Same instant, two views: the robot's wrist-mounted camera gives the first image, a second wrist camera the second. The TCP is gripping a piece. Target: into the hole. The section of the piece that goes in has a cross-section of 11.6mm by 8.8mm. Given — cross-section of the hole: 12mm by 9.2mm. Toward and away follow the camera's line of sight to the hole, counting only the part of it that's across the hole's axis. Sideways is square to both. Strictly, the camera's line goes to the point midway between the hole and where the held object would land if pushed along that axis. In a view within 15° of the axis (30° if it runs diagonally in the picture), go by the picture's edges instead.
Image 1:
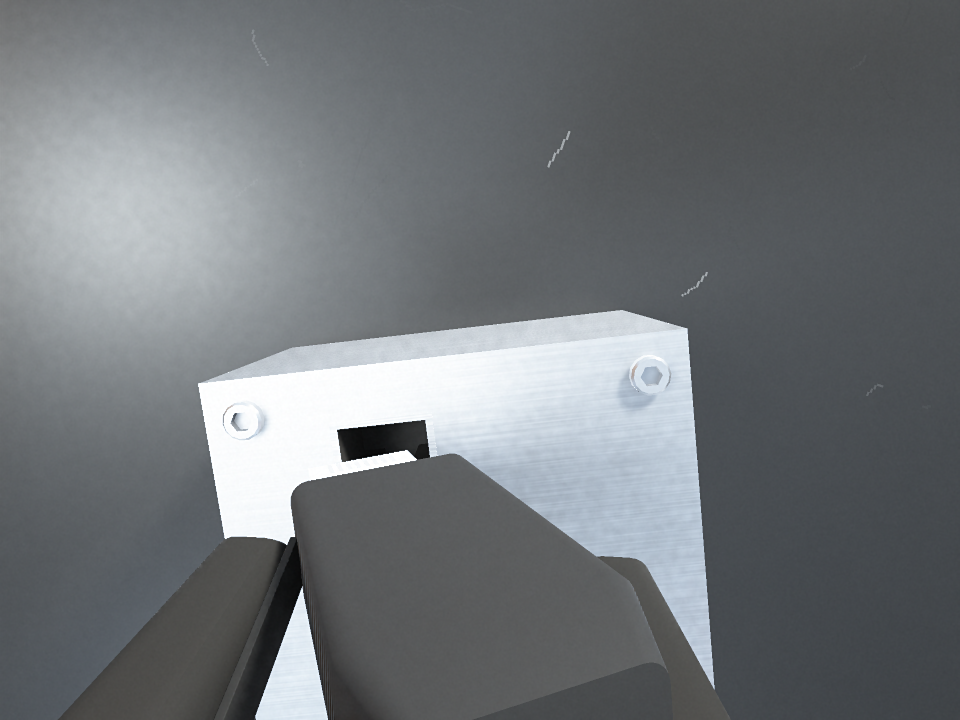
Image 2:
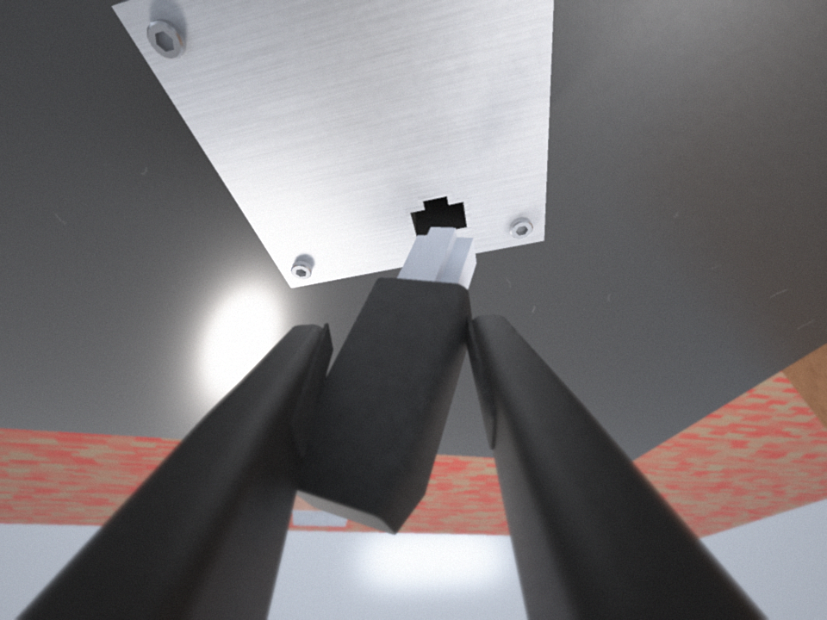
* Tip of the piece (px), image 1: (361, 485)
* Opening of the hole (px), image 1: (384, 449)
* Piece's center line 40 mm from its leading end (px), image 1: (468, 659)
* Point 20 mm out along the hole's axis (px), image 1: (355, 499)
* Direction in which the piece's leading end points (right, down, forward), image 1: [-0.33, -0.09, 0.94]
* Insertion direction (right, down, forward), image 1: [0.01, -0.13, 0.99]
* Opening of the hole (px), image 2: (439, 220)
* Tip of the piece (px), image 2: (447, 248)
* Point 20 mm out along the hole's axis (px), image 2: (446, 280)
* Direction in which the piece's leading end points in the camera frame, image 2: [0.31, -0.76, 0.57]
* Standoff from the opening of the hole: 12 mm
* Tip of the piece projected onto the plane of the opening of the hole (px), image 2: (442, 215)
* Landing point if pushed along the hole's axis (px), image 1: (378, 458)
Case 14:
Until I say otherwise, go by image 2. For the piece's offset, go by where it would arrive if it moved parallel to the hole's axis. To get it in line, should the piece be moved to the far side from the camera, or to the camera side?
To the far side from the camera, 1 mm.
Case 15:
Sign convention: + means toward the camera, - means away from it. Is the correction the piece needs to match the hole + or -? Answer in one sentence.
The correction is -.
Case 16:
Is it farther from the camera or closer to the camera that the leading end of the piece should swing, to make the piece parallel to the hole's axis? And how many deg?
Farther, 1°
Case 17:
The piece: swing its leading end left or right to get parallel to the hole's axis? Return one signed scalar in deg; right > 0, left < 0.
-20
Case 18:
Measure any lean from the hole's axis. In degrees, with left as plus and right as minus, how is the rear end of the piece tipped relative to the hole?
+20°
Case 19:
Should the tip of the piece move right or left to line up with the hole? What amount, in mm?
Left, 1 mm
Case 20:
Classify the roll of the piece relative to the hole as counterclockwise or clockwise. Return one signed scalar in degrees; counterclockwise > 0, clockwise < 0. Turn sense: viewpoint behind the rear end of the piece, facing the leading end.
-1
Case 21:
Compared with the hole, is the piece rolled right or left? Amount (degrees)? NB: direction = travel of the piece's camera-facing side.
Right, 1°
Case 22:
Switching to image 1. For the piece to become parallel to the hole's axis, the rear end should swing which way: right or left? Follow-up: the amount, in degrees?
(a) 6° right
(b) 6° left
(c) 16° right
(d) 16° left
d
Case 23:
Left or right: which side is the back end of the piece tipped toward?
Right
